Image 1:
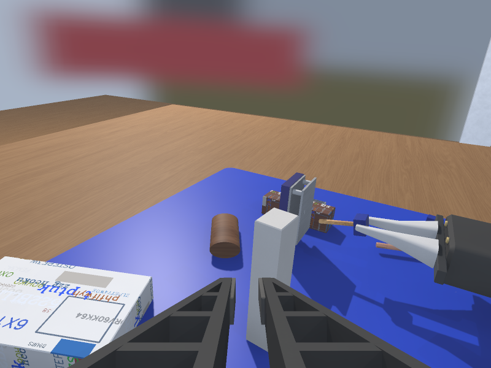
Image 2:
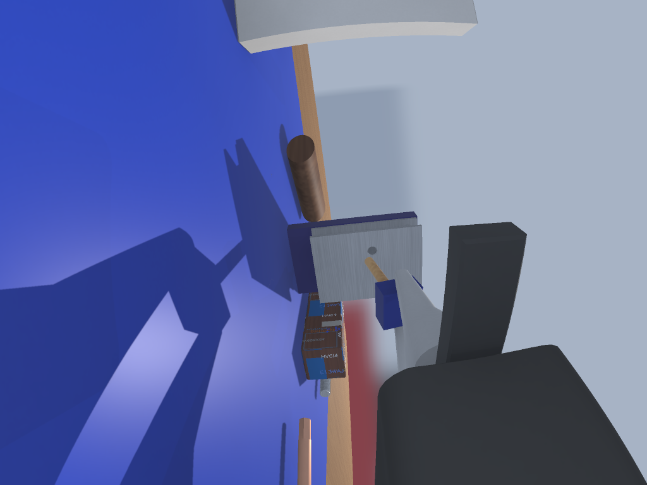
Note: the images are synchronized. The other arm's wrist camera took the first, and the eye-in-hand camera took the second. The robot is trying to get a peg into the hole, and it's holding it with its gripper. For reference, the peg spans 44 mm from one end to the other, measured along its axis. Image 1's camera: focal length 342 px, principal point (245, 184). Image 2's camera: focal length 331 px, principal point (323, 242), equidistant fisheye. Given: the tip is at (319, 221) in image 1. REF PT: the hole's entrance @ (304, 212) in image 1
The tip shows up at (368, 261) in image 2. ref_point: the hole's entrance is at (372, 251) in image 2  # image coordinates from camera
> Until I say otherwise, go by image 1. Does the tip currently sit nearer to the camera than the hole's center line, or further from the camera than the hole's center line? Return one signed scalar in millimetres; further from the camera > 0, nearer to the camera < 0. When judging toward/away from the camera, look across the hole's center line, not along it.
-1.1
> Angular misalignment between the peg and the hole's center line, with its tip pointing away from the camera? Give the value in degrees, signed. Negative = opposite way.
6
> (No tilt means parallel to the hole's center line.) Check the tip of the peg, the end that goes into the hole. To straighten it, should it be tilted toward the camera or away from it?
Toward the camera
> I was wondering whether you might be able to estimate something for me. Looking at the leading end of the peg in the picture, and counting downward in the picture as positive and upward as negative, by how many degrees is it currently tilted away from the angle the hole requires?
+10°
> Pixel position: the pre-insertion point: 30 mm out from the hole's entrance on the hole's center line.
(334, 220)
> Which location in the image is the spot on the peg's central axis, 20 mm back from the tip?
(340, 222)
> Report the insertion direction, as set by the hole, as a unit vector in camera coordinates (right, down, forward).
[-0.88, -0.22, 0.41]
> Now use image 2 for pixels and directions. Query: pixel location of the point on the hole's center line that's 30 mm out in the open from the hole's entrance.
(379, 279)
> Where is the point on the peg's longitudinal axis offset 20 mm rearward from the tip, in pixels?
(382, 280)
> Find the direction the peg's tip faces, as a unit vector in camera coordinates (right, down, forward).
[-0.17, -0.36, 0.92]
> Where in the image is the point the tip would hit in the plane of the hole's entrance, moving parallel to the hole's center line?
(365, 246)
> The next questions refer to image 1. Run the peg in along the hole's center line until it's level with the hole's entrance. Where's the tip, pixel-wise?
(302, 216)
